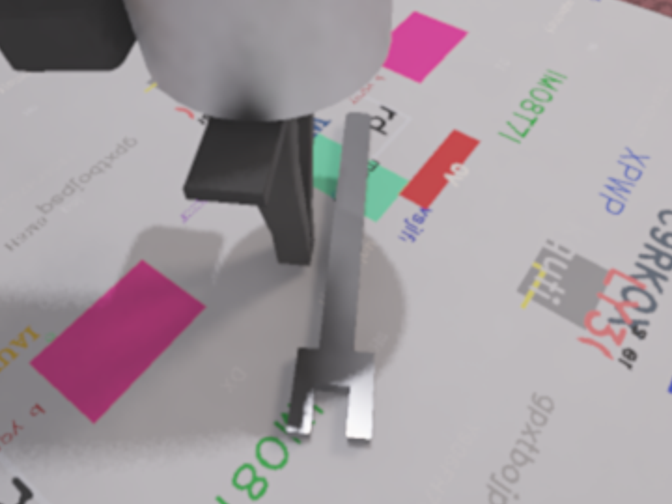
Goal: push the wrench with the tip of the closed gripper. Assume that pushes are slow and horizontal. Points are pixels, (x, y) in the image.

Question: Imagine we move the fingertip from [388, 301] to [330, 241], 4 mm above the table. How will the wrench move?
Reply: It slides along with almost no turn.
